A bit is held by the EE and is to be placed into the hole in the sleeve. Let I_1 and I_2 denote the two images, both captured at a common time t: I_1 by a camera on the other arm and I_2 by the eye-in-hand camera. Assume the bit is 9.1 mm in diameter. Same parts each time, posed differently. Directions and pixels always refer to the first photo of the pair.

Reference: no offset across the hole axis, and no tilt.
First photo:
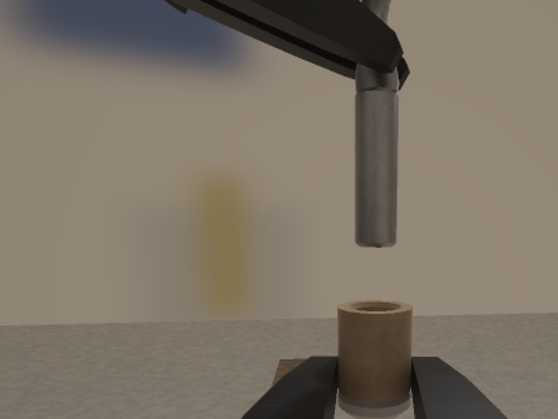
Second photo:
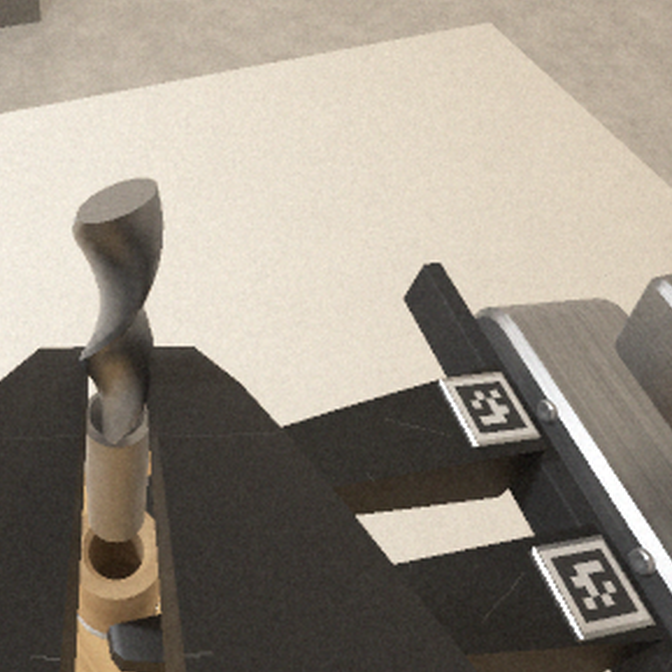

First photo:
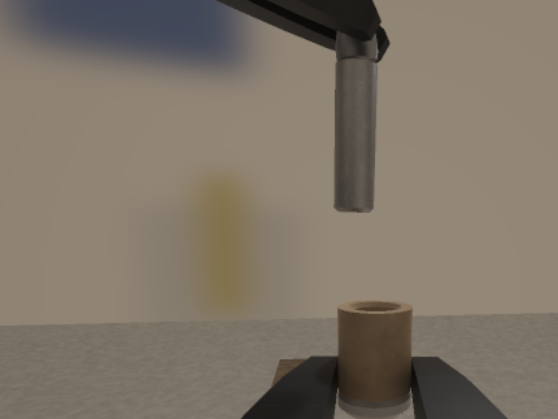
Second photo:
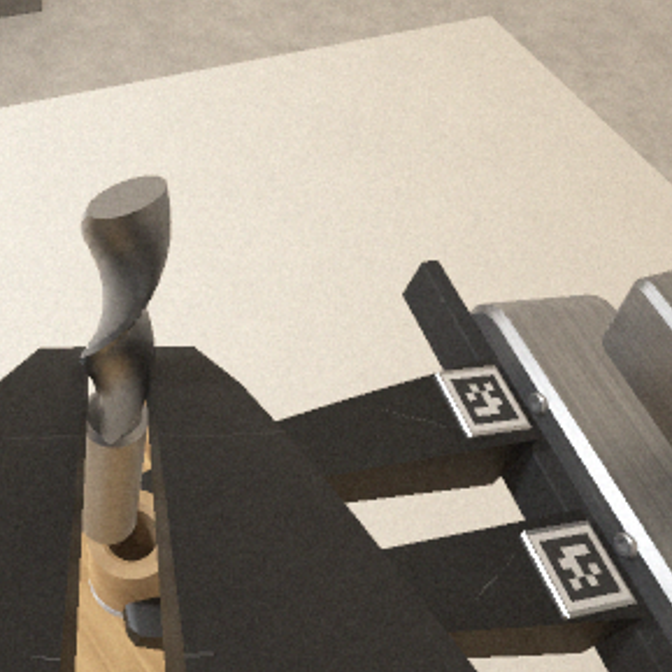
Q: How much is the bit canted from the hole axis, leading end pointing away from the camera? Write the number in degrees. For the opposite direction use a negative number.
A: 2.1
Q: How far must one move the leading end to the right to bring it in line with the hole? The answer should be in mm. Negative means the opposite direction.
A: 5
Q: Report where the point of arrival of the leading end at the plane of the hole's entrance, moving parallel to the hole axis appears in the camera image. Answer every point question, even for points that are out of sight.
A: (353, 301)

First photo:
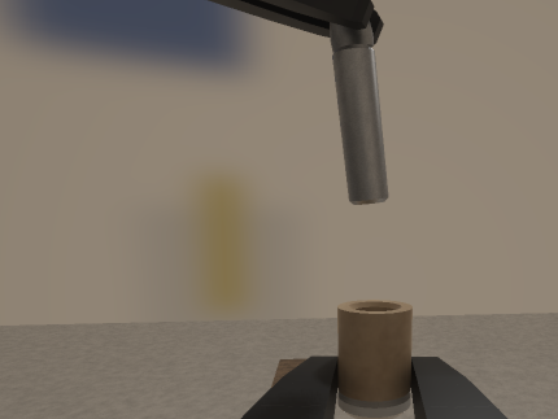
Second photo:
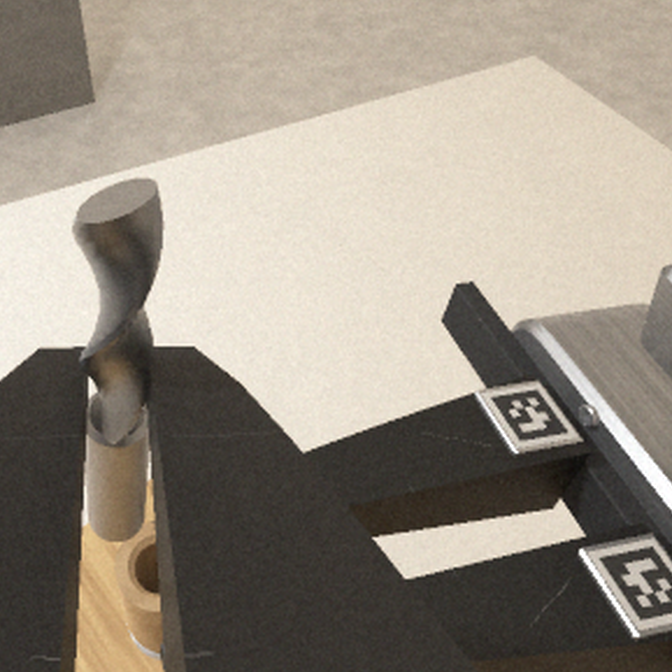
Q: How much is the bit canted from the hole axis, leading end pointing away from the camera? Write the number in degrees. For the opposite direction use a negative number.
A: 5.6
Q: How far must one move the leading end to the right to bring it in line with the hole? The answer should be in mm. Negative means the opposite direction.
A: 1
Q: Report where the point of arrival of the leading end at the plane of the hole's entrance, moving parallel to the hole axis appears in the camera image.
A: (368, 301)

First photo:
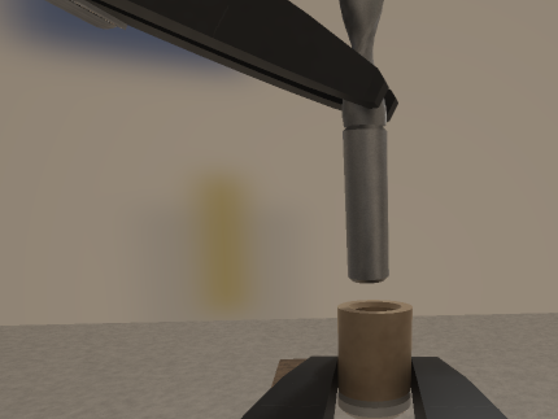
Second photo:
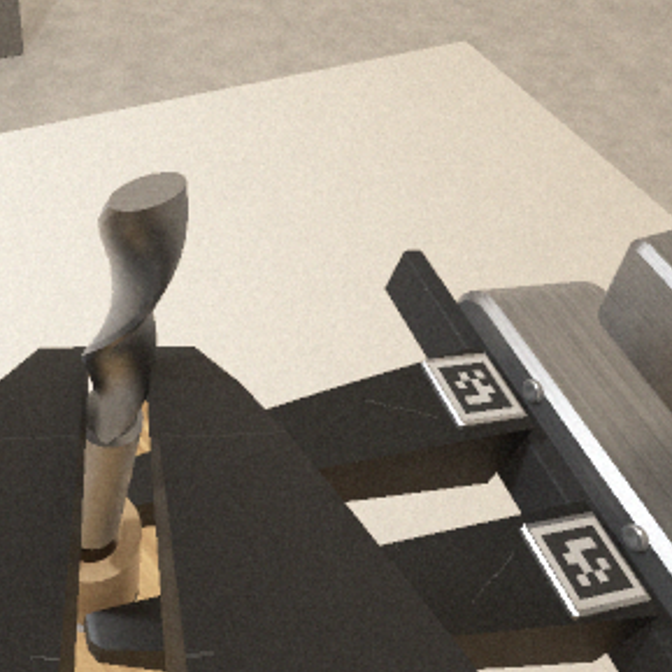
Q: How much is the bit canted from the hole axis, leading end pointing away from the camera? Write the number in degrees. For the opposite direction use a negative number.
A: 5.5
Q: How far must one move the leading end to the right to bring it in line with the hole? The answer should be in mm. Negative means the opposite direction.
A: 2
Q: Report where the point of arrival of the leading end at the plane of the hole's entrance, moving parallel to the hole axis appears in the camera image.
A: (368, 306)

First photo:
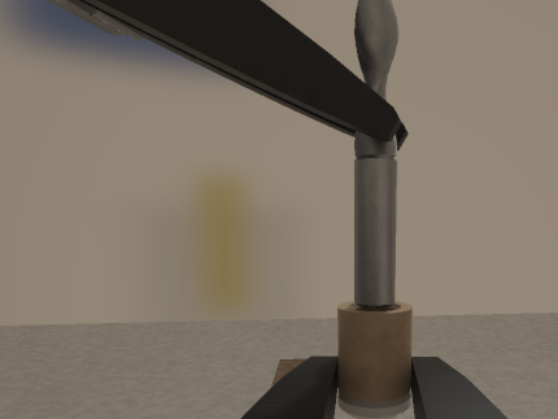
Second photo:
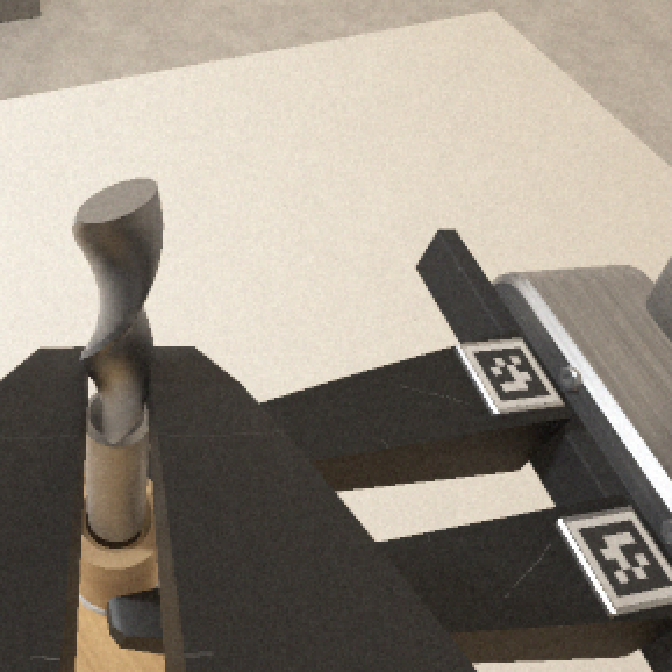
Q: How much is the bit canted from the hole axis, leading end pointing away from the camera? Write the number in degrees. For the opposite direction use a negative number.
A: 0.0
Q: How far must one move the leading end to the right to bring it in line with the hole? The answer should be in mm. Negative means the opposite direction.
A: 0
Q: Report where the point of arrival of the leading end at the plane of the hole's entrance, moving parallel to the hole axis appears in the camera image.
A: (374, 306)
